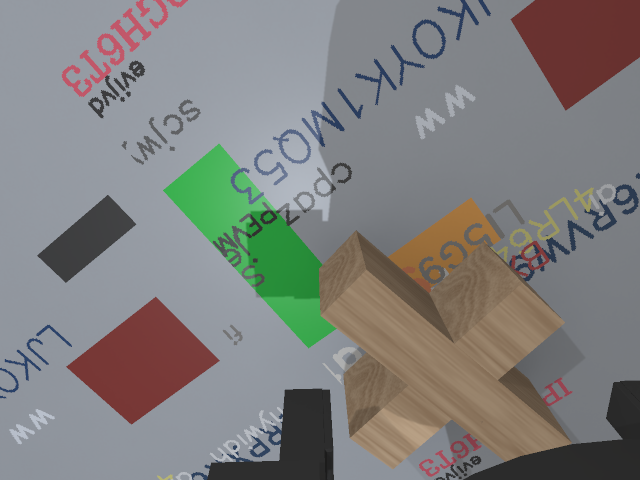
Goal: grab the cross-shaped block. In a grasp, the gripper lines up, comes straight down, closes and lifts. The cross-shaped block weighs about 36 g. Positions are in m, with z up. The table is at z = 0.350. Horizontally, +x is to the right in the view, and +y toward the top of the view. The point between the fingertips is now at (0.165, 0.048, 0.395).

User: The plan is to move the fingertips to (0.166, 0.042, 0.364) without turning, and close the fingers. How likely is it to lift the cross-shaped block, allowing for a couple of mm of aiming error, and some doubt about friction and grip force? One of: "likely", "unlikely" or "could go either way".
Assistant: likely

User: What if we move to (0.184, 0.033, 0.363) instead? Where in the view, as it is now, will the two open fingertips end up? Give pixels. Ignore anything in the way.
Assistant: (389, 378) and (602, 373)

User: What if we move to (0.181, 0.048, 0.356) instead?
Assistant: (378, 321) and (589, 316)

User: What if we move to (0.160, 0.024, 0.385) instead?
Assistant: (309, 457) and (552, 450)
